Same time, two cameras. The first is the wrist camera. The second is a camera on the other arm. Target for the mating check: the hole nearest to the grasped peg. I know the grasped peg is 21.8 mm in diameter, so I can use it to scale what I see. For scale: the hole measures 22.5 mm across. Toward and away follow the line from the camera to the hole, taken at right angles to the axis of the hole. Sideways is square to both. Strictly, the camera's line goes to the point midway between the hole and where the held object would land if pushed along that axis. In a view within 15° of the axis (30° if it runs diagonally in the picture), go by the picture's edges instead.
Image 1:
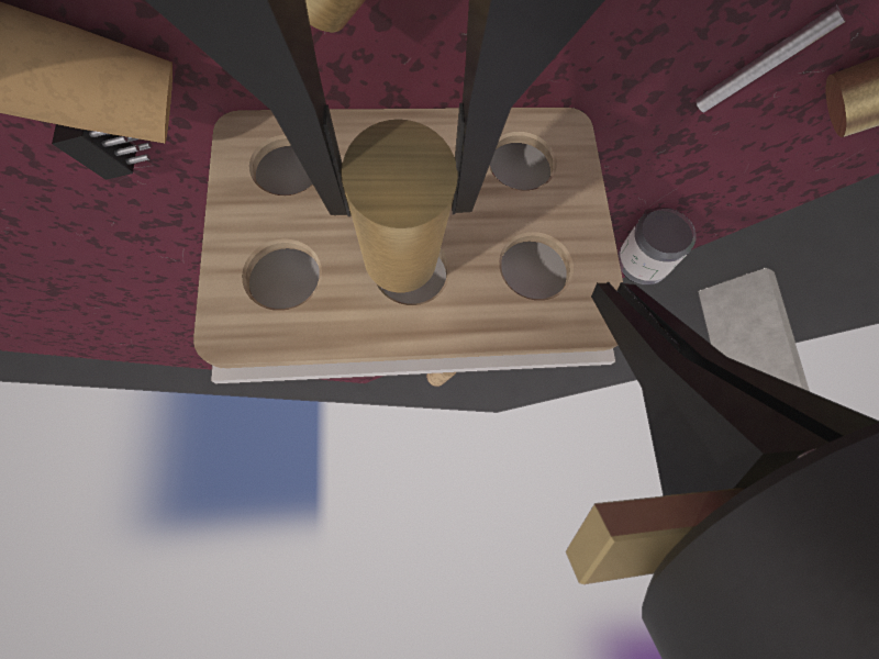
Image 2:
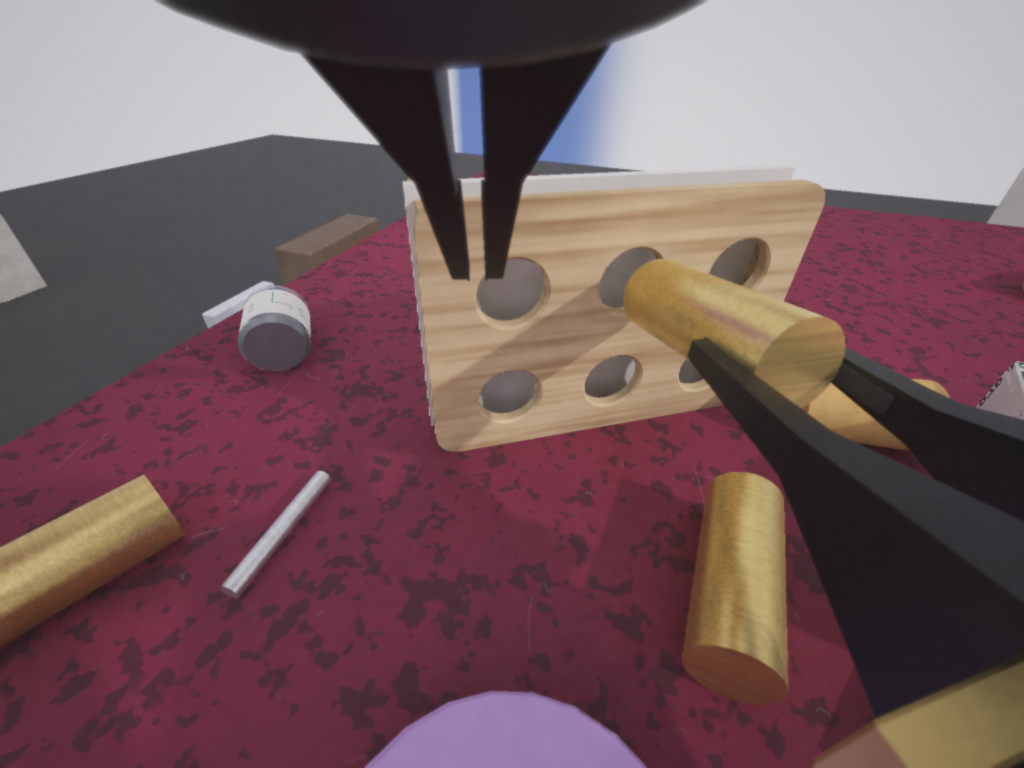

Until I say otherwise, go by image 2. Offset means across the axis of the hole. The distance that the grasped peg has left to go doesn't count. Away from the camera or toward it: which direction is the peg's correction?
Toward the camera.

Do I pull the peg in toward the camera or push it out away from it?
Pull it in toward the camera, 2.6 mm.

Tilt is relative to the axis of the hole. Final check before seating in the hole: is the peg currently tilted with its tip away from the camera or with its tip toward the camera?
It is tilted with its tip 7° away from the camera.

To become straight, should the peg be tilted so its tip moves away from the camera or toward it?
It should be tilted so its tip moves toward the camera.

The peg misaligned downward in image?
No

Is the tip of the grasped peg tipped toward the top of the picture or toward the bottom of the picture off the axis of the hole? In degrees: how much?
Down, 8 deg

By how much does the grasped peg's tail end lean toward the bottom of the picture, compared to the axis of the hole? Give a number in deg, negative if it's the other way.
-8

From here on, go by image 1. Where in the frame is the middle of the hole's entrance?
(411,269)

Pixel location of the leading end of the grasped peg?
(400,257)

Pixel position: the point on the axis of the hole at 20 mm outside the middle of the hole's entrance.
(412,238)

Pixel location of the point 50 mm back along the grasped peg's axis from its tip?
(400,186)

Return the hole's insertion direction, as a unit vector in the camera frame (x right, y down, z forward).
[-0.06, 0.32, 0.95]

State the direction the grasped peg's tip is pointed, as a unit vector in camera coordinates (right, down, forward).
[-0.07, 0.14, 0.99]

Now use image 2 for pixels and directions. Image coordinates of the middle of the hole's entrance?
(632,283)

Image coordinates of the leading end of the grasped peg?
(655,294)

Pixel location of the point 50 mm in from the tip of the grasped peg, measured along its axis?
(777,356)

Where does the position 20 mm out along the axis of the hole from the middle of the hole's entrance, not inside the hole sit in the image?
(664,312)

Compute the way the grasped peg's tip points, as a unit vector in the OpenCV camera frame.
[-0.25, -0.44, 0.86]

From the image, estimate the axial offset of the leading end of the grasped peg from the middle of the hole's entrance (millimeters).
8.8 mm

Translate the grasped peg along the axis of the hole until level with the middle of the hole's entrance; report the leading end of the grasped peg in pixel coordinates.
(641,282)

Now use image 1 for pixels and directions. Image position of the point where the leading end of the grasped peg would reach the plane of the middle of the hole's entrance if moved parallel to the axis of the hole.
(401,269)
